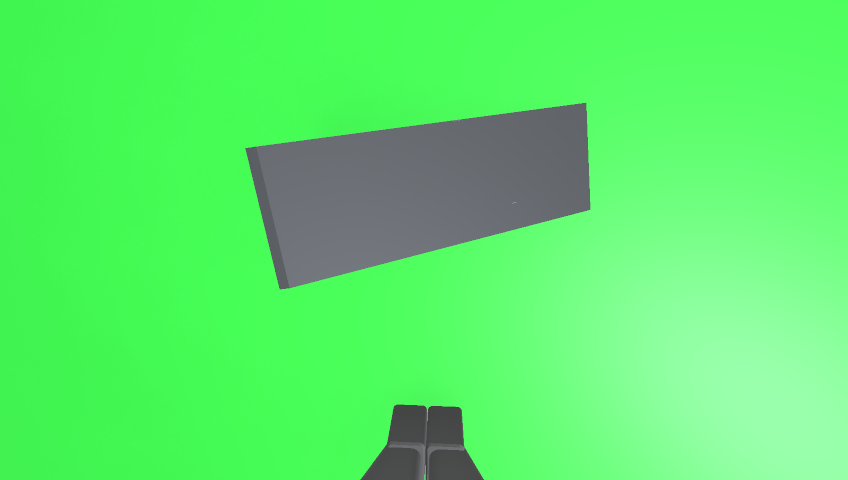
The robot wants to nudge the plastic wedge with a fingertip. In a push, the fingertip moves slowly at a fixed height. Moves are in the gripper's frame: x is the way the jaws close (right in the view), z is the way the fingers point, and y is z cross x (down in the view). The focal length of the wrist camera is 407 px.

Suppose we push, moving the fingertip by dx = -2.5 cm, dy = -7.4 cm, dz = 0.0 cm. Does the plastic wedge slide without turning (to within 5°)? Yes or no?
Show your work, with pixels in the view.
The push goes from (427, 423) to (331, 167).
In the view, it goes mostly up.
The center of mass is at (408, 186).
The push's line passes left of the center of mass.
Pushing up, left of the center of mass, turns it clockwise.
Answer: No

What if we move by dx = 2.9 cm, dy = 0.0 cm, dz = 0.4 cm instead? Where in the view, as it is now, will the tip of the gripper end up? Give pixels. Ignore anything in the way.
(525, 417)
